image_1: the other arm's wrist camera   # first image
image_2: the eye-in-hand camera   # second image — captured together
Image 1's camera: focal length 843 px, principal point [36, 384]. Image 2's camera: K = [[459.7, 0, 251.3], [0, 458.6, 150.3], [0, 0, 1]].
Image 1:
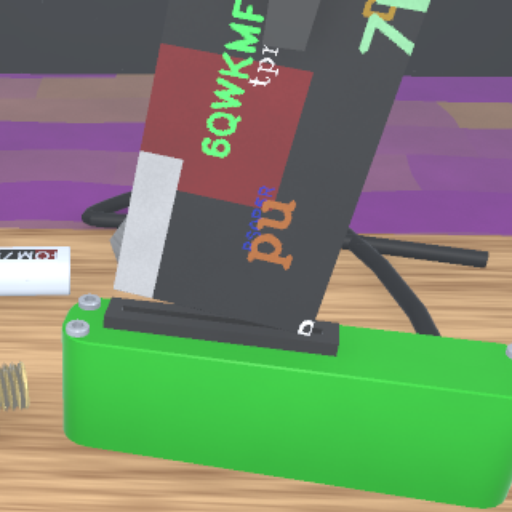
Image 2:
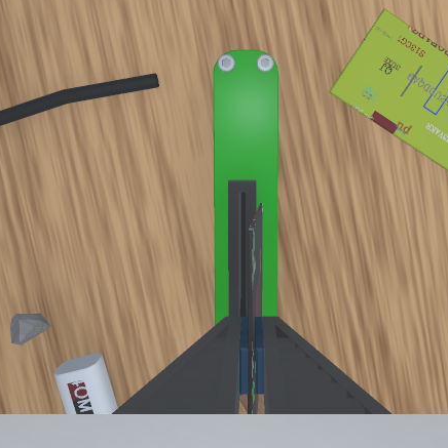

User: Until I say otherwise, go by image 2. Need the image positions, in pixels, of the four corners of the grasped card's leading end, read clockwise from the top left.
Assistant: [260, 206], [262, 206], [262, 338], [259, 338]

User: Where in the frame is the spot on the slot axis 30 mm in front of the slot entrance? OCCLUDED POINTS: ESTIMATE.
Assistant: [240, 289]

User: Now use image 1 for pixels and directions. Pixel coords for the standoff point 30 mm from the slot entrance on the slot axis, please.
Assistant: [230, 221]

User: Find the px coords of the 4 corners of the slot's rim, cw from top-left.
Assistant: [123, 305], [322, 328], [322, 334], [121, 310]

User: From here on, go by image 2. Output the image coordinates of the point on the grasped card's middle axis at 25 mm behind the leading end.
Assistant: [259, 288]

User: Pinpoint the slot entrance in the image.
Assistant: [242, 260]

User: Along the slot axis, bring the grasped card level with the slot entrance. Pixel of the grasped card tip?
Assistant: [260, 266]

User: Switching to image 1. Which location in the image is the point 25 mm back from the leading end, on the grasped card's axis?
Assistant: [232, 227]

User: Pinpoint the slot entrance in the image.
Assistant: [219, 319]

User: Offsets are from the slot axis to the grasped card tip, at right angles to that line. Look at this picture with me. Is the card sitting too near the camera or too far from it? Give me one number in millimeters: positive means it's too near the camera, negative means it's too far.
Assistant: +7 mm

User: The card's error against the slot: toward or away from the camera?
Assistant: Toward

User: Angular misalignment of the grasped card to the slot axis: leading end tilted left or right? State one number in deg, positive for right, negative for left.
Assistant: -8

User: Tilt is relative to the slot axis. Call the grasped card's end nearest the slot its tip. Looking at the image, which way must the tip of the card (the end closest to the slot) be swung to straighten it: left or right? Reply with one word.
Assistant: right

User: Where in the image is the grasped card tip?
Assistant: [209, 311]

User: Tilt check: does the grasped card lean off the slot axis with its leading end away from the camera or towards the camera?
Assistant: towards

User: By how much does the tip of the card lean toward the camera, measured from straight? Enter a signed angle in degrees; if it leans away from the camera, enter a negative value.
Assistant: 2°

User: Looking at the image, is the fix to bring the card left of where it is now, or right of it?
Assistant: The fix is to bring it right.

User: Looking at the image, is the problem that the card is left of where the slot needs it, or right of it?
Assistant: It's left of it.

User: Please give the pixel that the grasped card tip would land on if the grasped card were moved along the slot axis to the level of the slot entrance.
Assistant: [207, 332]

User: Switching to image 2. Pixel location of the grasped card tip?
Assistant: [261, 272]

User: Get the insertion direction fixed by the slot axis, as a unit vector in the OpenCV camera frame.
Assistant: [0.00, -0.09, 1.00]

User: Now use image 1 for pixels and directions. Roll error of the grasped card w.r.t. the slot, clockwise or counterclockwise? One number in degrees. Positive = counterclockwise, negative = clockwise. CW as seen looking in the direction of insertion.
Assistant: 0

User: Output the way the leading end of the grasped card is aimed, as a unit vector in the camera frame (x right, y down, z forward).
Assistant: [-0.12, 0.81, 0.58]
